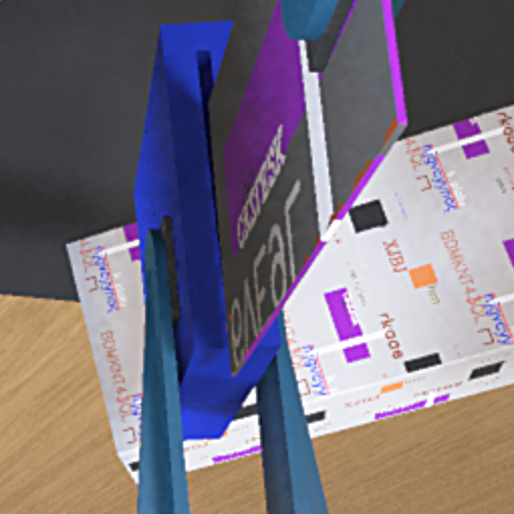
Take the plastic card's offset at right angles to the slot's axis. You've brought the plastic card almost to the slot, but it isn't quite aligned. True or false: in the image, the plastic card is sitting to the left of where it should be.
False
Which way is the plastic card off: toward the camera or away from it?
Toward the camera, 13.0 mm.
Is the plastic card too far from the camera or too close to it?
Too close to the camera, by 13.0 mm.
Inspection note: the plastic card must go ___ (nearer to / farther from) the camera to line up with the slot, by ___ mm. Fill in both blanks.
Farther from, 13.0 mm
